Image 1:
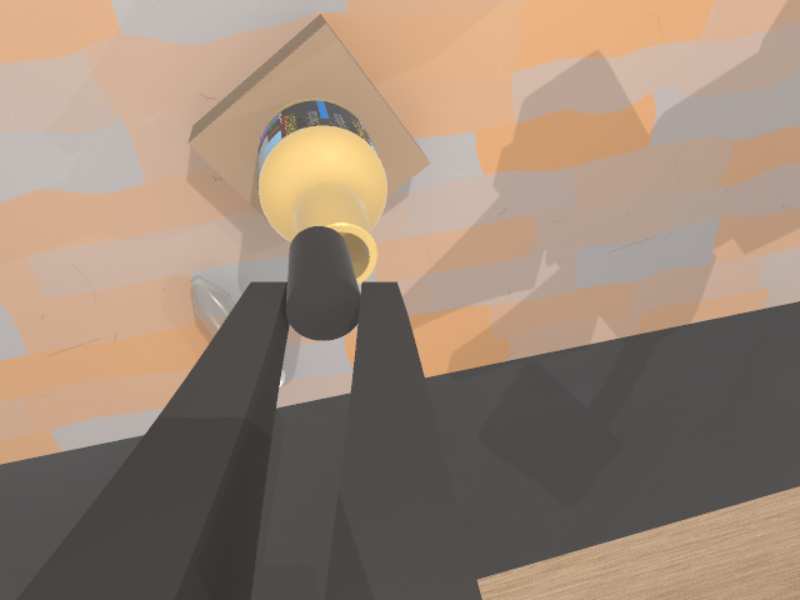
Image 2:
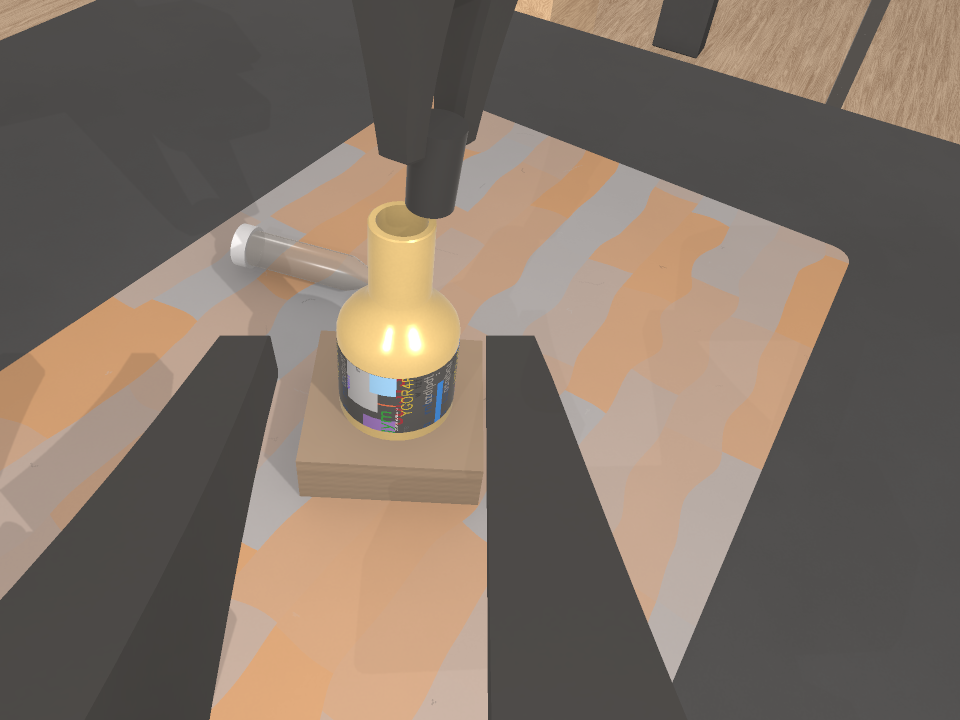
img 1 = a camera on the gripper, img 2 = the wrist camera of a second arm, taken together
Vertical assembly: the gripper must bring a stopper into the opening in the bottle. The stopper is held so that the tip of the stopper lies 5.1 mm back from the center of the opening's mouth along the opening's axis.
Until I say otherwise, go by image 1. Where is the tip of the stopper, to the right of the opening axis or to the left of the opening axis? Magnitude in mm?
4.5 mm left
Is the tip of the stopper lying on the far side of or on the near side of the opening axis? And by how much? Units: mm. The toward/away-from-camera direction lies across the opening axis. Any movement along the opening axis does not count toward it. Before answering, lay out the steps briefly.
Image 1: tip at (318, 252), opening at (340, 258)
Image 2: tip at (429, 204), opening at (402, 220)
Let g be the gap along the axis, d the offset away from image 1's camera, and s the offset to the right in image 1
s ≈ -4.5 mm
In image 1 it looks -2.3 mm out along the axis: 0.51 g + 0.86 d + 0.03 s = -2.3
In image 2 it looks 4.6 mm out along the axis: 0.81 g + 0.31 d - 0.5 s = 4.6
Solving: g = 5.0 mm, d = -5.5 mm
Answer: 5.5 mm to the near side
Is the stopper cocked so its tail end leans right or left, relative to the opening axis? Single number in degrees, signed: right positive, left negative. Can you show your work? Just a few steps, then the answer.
Tip at (318, 252)
20 mm back along its center line: (323, 300)
If it were straight, that would be at (327, 302)
The difference has a component of 3.4 px left
At about 5.2 px/mm, that's 3.4 / 5.2 = 0.7 mm
Its tail end leans asin(0.7 / 20) = 2° that way, so its tip points right
Answer: -2
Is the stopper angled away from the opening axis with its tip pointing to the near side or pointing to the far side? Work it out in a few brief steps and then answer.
If it were straight, the stopper would be seen about 29° from end-on
It's seen about 28° from end-on
Its tail end leans 29 - 28 = 1° to the near side, so its tip points to the far side
Answer: far side
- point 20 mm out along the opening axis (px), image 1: (351, 306)
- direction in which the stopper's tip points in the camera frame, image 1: [-0.16, -0.53, 0.83]
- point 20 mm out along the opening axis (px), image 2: (404, 154)
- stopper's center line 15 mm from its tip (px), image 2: (435, 153)
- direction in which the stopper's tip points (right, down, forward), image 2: [-0.14, 0.70, 0.70]
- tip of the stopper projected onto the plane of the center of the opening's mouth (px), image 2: (429, 219)
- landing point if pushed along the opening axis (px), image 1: (316, 242)
